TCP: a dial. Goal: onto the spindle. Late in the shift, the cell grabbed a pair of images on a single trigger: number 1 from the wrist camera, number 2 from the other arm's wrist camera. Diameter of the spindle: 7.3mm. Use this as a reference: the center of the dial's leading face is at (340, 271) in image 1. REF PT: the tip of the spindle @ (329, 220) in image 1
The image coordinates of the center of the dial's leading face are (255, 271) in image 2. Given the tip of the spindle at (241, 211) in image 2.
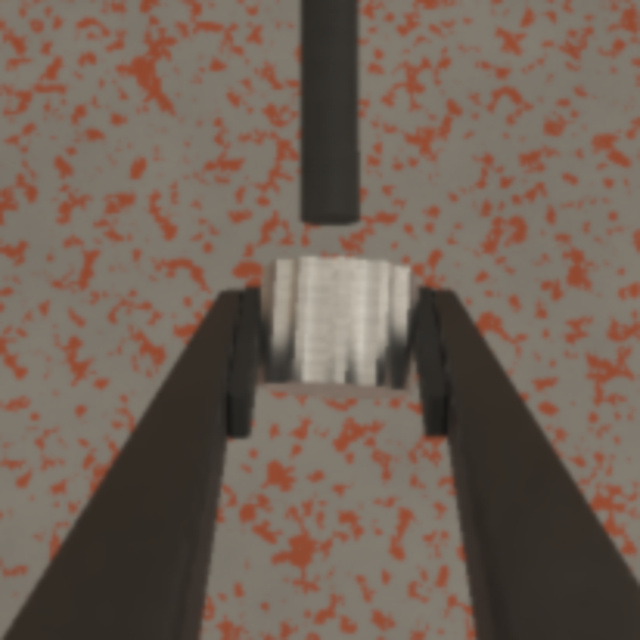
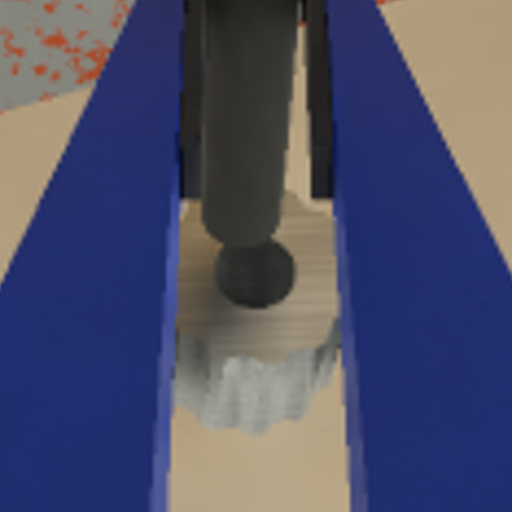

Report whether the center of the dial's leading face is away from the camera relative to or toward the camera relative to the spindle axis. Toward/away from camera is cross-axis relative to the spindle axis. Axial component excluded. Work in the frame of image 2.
toward
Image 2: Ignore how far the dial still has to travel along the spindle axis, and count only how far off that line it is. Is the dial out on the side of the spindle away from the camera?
No
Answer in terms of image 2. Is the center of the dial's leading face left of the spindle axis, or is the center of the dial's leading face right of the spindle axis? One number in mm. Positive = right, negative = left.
1.6
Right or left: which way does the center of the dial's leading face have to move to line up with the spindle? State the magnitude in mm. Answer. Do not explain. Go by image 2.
left, 1.6 mm
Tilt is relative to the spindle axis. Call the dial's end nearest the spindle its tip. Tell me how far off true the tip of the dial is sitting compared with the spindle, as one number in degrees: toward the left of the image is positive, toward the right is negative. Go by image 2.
-3°
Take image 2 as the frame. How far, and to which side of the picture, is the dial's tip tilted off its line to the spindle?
3° to the right
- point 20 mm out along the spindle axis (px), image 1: (329, 384)
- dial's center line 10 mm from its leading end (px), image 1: (336, 354)
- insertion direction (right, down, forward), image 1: [0.00, -0.98, 0.20]
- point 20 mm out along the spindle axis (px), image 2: (234, 320)
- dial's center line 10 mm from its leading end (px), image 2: (245, 324)
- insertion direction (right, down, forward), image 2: [0.04, -0.65, -0.76]
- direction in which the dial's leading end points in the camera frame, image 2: [0.10, -0.65, -0.76]
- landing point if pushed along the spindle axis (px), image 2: (257, 233)
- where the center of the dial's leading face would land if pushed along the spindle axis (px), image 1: (340, 216)
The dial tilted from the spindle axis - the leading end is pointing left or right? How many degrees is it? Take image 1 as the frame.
right, 3 degrees
